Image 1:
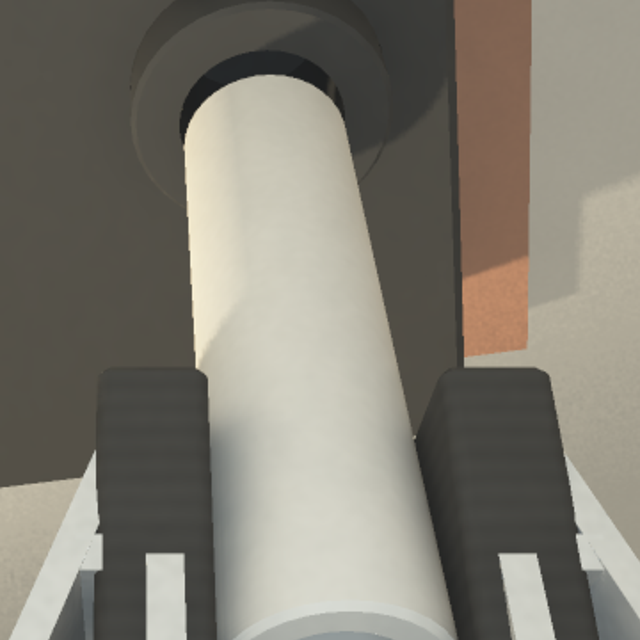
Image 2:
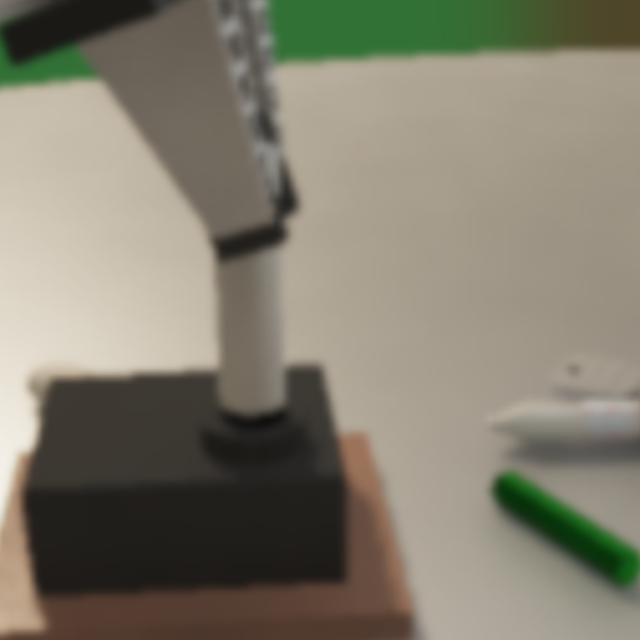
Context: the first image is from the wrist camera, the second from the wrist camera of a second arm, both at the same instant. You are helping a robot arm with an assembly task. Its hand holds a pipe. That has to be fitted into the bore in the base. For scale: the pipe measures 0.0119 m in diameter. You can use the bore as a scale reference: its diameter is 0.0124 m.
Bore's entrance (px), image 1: (261, 123)
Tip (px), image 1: (265, 146)
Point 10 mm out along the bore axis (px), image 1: (272, 201)
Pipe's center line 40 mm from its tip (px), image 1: (323, 577)
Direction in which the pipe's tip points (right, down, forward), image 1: [0.00, -0.65, 0.76]
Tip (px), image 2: (252, 399)
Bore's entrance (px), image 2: (253, 414)
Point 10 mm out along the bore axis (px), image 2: (251, 363)
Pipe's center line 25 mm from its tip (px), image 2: (247, 268)
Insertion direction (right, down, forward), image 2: [0.03, 0.89, 0.45]
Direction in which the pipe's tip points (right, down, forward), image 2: [0.03, 0.89, 0.45]
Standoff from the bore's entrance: 3 mm
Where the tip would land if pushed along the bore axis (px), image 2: (253, 414)
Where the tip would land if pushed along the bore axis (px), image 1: (262, 123)
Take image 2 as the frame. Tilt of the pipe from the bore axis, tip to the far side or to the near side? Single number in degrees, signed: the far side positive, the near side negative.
0
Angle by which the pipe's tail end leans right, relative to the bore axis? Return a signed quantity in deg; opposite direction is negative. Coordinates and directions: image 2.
0
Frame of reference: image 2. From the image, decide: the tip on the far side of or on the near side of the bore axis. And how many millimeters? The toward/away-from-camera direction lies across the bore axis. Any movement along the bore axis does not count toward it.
0 mm
